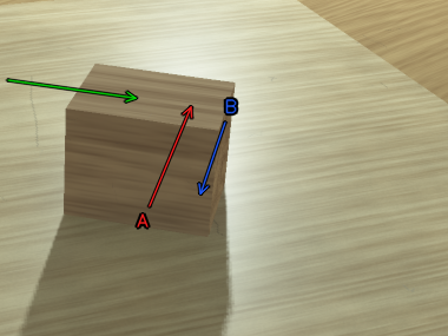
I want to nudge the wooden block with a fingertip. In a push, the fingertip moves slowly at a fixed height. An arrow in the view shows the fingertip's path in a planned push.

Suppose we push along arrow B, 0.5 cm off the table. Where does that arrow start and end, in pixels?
From (225, 122) to (200, 193)

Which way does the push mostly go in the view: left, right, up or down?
down

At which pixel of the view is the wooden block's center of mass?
(150, 147)

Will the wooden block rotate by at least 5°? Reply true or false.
true
